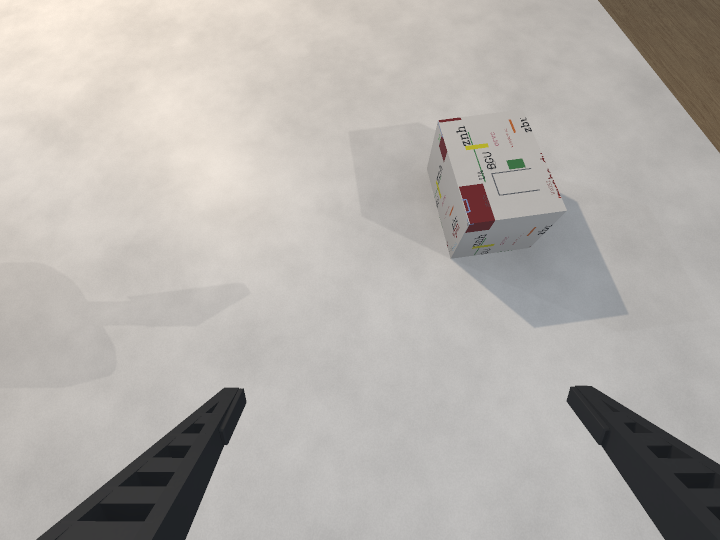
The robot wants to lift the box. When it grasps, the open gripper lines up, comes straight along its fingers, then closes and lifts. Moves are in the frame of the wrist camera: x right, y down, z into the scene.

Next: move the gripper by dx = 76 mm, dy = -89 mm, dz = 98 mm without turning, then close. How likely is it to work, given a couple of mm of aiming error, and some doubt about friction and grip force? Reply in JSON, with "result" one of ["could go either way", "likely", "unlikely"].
{"result": "likely"}
